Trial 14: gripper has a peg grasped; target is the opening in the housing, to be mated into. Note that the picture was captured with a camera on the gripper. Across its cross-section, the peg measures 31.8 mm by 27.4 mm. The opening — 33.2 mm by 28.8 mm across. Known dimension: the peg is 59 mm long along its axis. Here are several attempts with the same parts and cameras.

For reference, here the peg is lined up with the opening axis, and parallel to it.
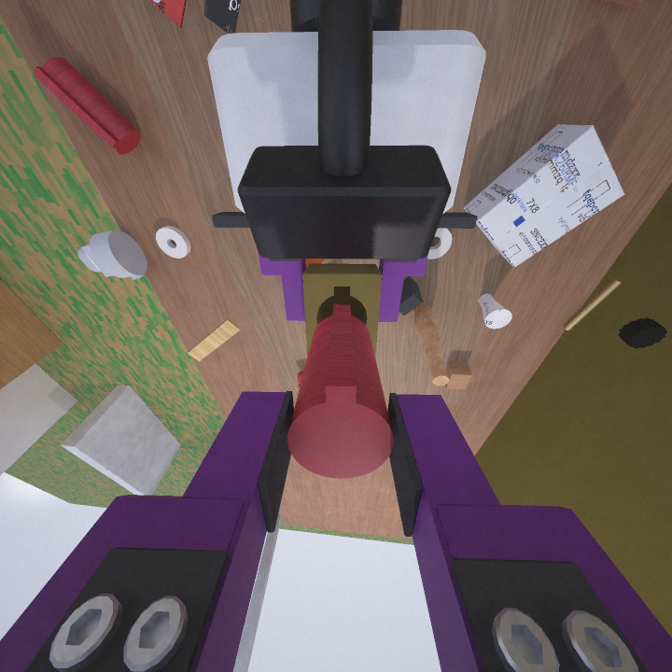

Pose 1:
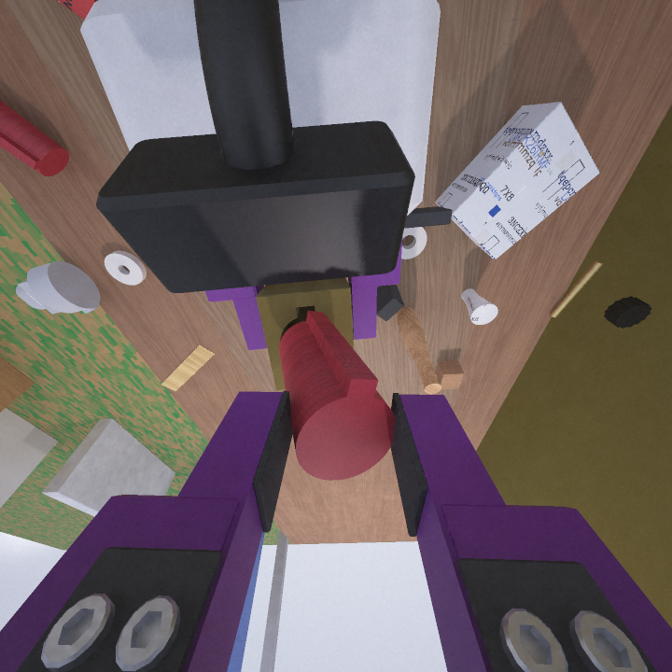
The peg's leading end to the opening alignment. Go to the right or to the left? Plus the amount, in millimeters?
0.5 mm right

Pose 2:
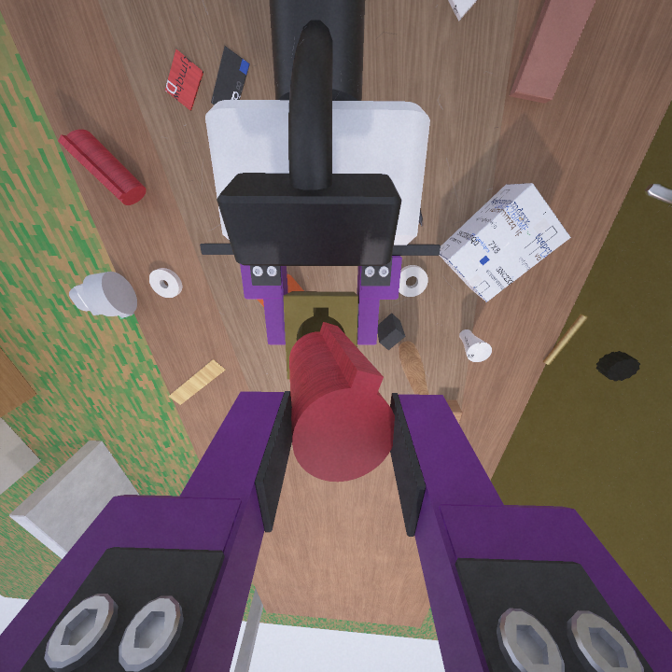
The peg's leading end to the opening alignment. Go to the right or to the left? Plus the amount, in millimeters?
0.5 mm left

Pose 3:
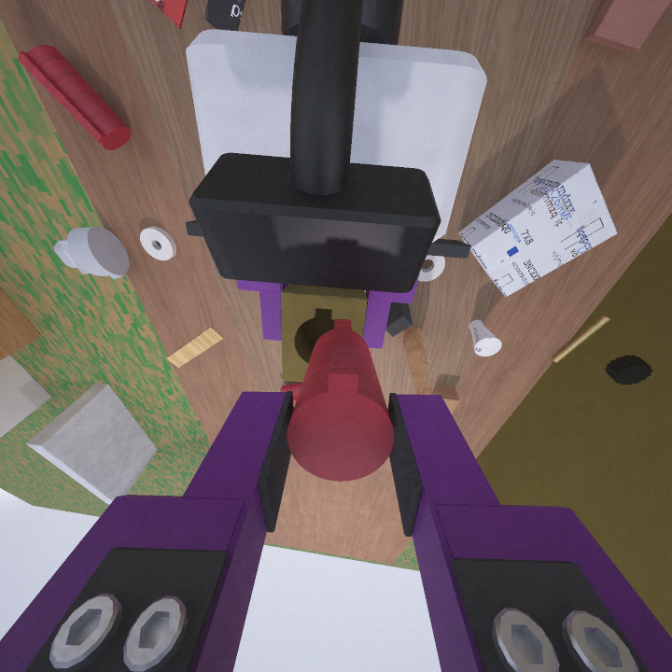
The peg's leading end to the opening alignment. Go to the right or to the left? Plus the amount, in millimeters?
10.4 mm left

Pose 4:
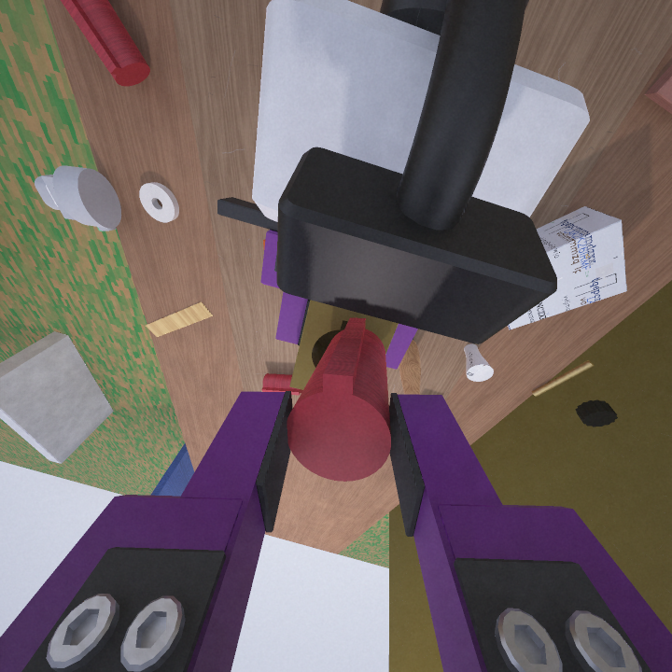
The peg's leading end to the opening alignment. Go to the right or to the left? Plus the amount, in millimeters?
7.5 mm left

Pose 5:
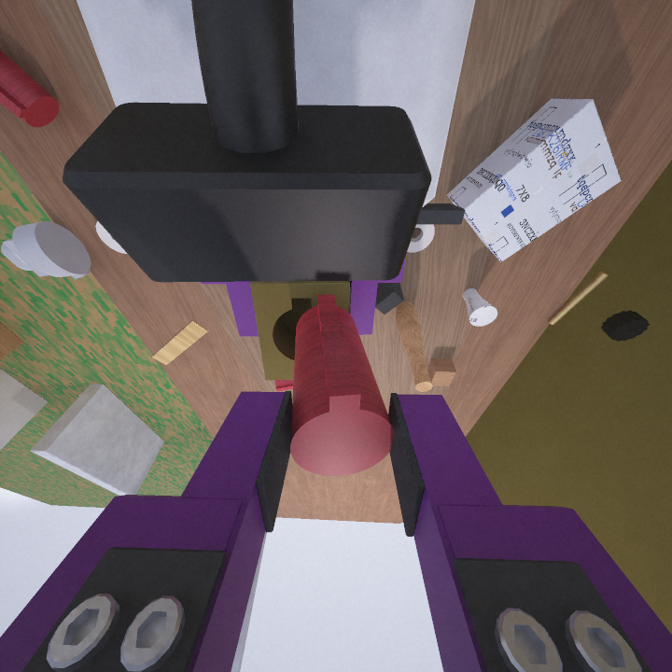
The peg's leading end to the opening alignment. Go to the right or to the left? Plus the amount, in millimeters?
10.1 mm left

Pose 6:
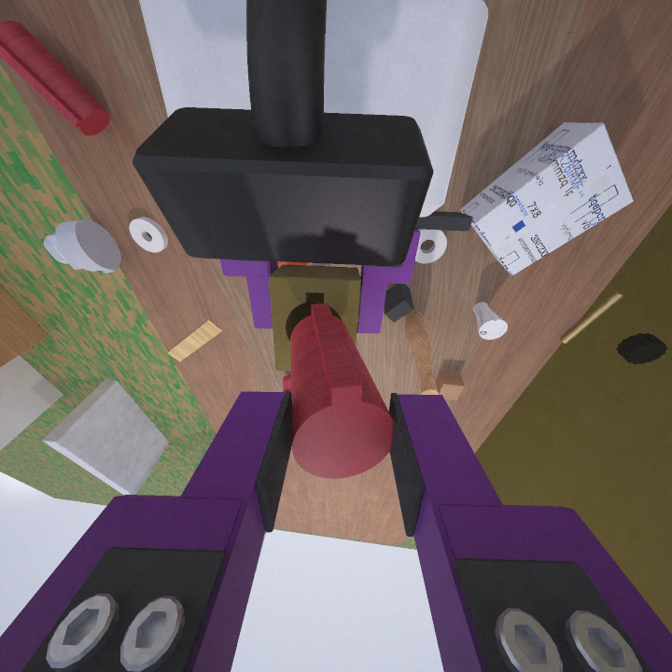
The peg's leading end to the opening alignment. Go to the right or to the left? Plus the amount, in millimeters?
3.8 mm left

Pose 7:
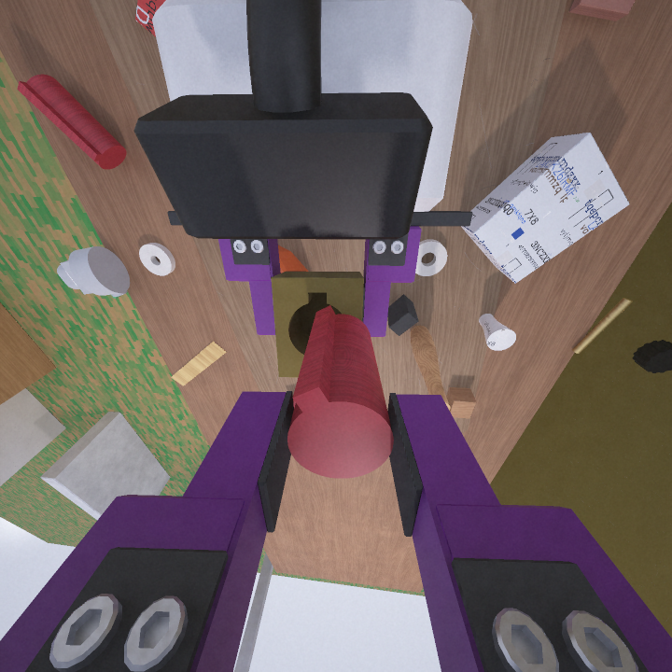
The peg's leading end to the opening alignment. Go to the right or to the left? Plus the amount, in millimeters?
11.7 mm left
